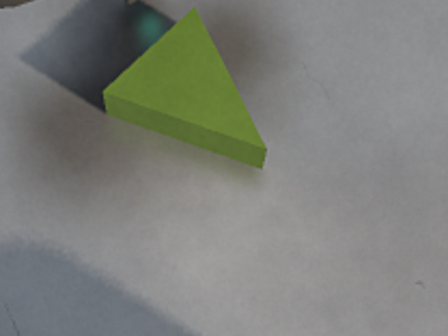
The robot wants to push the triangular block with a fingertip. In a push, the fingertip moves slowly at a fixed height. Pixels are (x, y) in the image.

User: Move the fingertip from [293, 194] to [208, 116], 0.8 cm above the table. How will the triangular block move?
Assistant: It slides along with almost no turn.
